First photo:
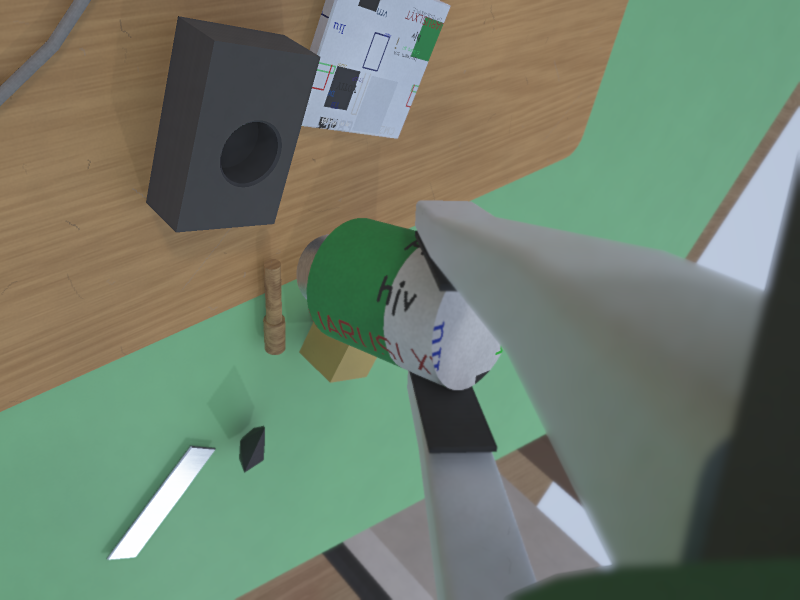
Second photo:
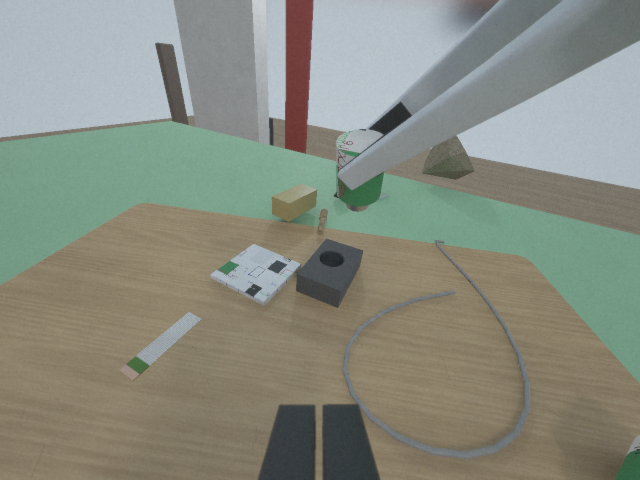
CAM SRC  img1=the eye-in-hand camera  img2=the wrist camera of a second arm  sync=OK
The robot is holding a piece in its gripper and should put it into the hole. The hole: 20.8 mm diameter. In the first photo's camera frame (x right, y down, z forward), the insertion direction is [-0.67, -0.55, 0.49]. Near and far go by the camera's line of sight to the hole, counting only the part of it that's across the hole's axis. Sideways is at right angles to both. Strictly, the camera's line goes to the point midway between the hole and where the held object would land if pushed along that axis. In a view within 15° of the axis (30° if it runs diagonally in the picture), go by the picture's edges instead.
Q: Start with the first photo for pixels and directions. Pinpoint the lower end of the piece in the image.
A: x=322, y=268
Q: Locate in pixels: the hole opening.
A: x=251, y=154
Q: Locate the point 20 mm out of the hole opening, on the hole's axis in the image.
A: x=290, y=184
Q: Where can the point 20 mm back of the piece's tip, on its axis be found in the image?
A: x=377, y=287
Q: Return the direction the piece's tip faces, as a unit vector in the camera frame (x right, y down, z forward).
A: [-0.75, -0.26, 0.61]
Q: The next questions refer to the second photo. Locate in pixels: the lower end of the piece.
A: x=357, y=203
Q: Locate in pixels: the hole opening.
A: x=331, y=258
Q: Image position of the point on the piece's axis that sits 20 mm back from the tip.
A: x=359, y=182
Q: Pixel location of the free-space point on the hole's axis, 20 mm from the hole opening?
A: x=334, y=239
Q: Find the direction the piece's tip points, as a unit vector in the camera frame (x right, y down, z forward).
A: [0.06, 0.63, 0.78]
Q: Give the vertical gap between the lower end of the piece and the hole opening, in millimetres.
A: 53 mm
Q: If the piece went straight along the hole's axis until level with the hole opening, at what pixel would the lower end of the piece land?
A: x=347, y=258
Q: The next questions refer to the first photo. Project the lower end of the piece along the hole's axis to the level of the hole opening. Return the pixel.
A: x=213, y=175
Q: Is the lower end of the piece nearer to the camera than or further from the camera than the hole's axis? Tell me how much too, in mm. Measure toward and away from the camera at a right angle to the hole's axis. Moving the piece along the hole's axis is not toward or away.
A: Nearer, 6 mm
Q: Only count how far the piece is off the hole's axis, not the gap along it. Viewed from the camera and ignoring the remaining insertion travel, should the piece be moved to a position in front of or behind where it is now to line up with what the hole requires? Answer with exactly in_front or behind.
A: behind
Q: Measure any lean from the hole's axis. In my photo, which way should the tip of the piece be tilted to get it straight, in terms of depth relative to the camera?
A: Toward the camera
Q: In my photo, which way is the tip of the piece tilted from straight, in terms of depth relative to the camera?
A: Away from the camera
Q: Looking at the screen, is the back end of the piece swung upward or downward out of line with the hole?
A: upward
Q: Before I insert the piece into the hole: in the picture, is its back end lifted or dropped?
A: Lifted
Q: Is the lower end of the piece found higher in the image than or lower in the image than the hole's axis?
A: Lower
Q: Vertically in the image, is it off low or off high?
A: Low
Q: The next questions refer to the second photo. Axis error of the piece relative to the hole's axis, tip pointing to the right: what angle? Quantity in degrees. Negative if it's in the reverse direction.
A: 5
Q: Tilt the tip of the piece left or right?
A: Left
